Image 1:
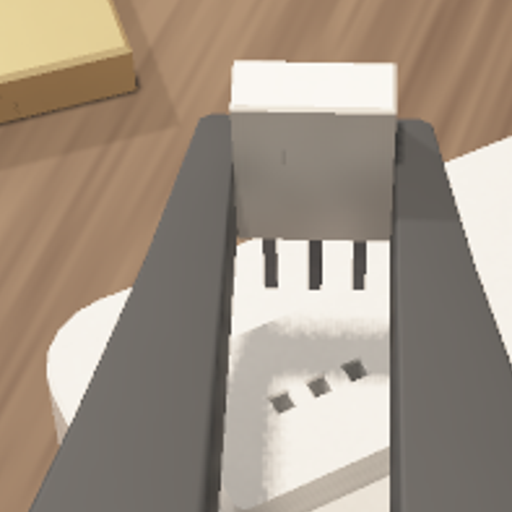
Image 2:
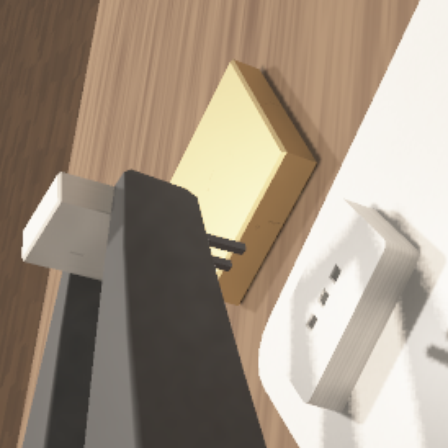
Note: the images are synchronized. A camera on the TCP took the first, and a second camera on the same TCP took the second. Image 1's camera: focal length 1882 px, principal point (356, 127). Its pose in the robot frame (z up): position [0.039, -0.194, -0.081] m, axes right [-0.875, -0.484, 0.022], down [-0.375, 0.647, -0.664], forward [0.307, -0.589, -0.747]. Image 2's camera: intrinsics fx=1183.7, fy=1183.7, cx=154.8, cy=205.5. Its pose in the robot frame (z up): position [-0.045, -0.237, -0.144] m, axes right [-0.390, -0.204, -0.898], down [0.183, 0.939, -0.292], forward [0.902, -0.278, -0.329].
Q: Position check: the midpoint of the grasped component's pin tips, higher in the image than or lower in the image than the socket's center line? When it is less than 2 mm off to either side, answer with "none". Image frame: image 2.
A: none

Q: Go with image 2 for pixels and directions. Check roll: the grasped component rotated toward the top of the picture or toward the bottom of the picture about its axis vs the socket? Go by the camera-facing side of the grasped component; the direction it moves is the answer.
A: Down

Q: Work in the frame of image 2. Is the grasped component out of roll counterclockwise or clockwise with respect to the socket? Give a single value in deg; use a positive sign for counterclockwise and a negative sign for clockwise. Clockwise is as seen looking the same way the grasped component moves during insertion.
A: -28.6

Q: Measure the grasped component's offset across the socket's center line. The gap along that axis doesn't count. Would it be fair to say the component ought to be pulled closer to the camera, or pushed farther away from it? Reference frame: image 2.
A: pulled

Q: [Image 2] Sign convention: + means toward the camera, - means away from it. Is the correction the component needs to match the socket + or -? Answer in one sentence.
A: The correction is +.

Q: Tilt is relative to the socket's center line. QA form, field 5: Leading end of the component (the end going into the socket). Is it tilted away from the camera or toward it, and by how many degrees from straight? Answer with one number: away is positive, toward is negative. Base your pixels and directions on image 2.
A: 2.0°

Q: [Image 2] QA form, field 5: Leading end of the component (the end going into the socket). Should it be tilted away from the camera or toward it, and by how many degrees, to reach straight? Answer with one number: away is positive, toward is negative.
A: -2.0°
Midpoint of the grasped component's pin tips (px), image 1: (315, 284)
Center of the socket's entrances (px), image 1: (319, 385)
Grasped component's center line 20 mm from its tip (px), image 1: (314, 128)
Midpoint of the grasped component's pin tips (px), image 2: (229, 266)
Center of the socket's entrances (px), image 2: (323, 298)
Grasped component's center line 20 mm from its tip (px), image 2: (79, 227)
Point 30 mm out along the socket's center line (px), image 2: (105, 229)
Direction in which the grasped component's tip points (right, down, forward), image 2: [0.90, 0.25, 0.36]
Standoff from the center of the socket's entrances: 13.1 mm
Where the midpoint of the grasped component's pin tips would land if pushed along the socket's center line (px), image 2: (320, 294)
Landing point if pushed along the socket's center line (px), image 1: (314, 376)

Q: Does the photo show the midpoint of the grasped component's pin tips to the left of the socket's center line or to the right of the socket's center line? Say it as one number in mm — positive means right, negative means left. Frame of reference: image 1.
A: -0.5
